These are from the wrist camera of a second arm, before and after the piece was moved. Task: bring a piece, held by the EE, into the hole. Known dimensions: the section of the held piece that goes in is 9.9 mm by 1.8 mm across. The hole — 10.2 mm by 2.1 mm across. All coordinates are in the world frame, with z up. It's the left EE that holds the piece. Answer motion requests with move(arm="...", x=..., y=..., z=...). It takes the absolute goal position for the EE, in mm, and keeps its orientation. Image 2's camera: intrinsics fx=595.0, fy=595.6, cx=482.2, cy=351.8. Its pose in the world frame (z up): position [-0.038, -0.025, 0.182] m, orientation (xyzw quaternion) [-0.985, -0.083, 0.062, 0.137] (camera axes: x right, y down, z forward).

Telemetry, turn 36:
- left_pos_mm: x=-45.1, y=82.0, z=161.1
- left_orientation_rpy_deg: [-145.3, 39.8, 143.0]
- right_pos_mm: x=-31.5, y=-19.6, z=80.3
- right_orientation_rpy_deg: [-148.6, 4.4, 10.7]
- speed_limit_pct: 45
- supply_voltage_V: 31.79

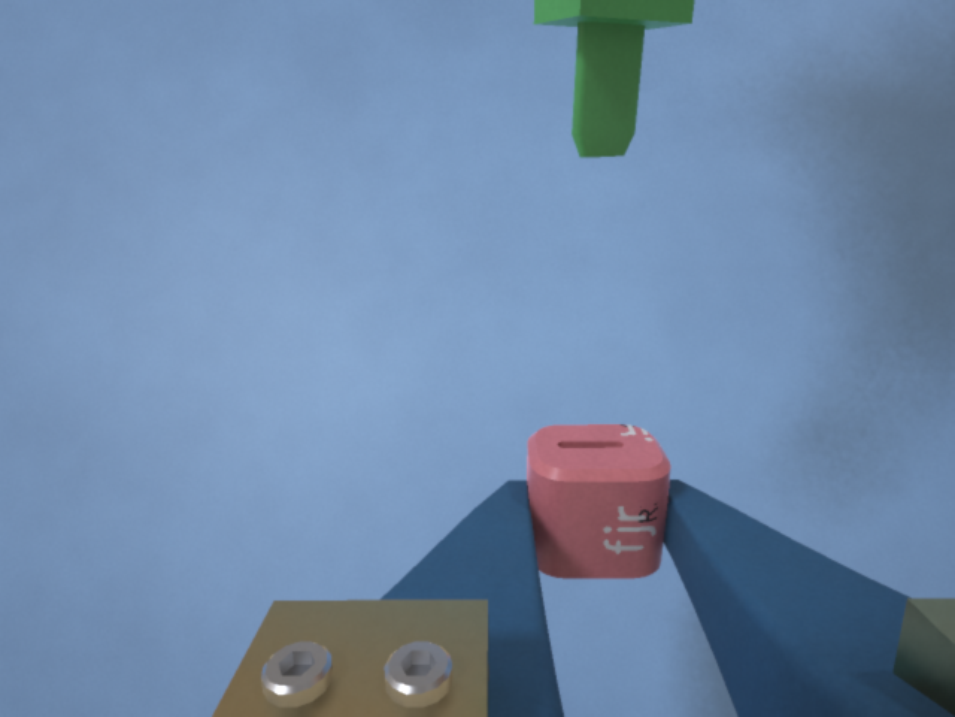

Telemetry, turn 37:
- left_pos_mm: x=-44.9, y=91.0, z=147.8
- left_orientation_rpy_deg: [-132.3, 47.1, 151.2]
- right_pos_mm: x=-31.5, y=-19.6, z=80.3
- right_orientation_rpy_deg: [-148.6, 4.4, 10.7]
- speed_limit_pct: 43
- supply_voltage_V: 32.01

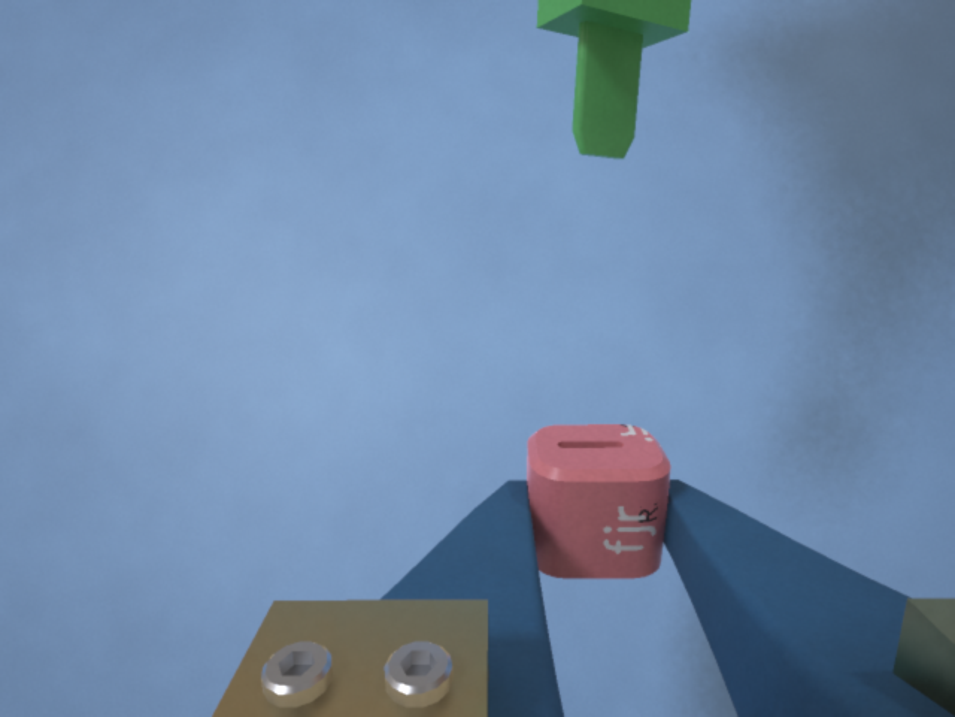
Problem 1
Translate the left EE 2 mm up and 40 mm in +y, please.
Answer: move(arm="left", x=-44.9, y=131.0, z=149.8)
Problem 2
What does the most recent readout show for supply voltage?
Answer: 32.01 V
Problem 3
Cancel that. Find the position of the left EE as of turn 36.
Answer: x=-45.1, y=82.0, z=161.1
